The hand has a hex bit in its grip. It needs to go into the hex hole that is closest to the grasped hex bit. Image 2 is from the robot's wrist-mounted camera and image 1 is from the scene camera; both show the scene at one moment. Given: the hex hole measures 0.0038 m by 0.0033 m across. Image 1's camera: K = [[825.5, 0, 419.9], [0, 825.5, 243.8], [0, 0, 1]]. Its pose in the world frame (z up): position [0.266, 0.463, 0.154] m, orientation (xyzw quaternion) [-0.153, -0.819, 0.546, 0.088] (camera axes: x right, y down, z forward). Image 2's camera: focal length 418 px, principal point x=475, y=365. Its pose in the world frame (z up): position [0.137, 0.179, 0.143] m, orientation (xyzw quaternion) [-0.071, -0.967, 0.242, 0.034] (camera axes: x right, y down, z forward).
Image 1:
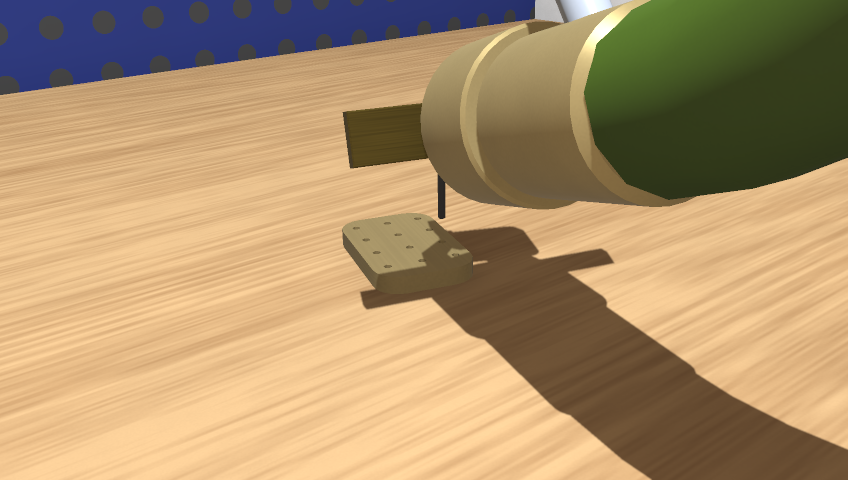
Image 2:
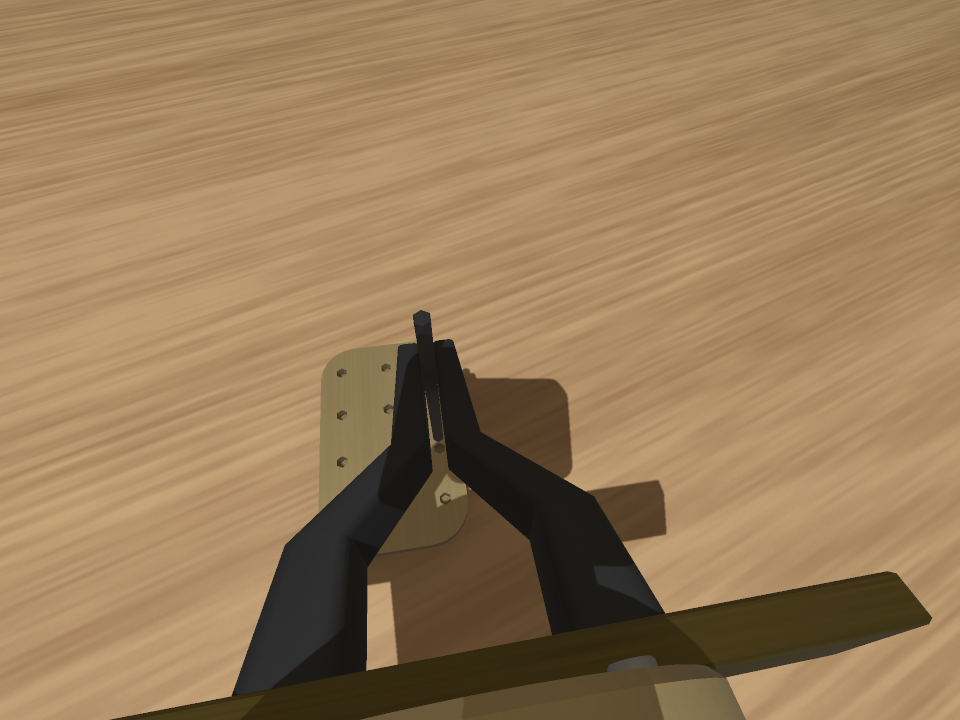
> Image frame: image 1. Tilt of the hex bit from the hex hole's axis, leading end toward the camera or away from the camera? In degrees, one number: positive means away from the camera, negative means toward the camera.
0
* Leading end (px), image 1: x=441, y=217
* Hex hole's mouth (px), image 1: x=441, y=241
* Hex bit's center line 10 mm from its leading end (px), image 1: x=441, y=197
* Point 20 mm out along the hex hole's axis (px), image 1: x=441, y=200
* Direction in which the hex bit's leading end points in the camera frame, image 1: [0.02, 0.92, 0.39]
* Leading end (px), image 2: x=438, y=436
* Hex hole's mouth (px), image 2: x=439, y=448
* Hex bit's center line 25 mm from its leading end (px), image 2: x=433, y=404
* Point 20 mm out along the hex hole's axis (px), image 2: x=436, y=427
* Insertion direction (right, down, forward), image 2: [-0.03, 0.47, 0.88]
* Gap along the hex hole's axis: 11.7 mm
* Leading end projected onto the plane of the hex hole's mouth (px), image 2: x=439, y=448
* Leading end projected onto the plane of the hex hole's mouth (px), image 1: x=442, y=241
